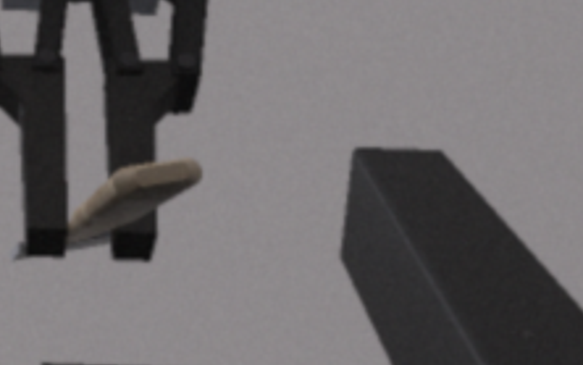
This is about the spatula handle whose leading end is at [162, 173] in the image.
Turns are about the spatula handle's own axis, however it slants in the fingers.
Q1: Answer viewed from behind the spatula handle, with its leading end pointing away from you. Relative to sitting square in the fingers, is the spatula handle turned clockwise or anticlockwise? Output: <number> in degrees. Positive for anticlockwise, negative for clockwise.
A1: -12
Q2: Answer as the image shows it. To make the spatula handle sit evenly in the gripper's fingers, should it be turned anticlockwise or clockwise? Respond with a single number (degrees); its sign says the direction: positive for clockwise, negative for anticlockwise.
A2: 12
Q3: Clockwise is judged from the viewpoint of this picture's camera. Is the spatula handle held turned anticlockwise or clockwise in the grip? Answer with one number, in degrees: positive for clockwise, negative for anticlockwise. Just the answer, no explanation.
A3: -12
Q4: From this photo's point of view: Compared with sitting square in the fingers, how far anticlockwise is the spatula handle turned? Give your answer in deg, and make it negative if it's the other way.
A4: 12
